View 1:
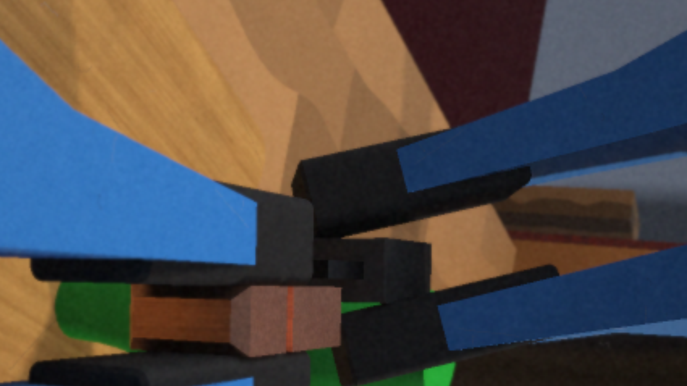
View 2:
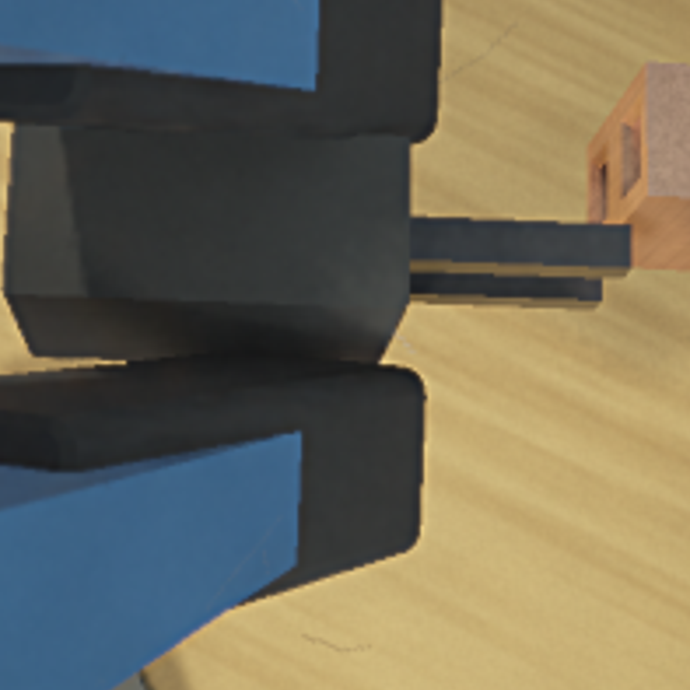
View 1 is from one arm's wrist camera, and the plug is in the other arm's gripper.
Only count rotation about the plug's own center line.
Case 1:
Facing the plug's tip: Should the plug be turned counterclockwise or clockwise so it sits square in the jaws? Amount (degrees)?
Counterclockwise, 16.0°

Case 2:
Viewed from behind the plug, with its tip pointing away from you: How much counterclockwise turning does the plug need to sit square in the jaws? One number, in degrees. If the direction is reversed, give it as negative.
-16.0
